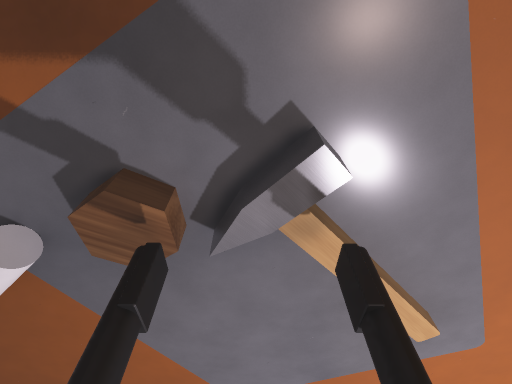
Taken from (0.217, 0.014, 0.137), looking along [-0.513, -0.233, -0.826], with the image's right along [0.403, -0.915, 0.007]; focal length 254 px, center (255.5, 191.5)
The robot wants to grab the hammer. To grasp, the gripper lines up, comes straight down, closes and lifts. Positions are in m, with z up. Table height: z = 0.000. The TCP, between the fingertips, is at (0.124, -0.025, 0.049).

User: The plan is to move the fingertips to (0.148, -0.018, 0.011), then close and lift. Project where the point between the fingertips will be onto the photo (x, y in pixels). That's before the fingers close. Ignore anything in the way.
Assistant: (257, 178)

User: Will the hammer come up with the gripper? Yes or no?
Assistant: No

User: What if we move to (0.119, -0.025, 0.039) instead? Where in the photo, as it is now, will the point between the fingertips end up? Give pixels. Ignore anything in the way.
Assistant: (248, 248)

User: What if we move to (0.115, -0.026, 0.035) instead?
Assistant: (247, 247)

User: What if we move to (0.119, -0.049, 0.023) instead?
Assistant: (283, 241)
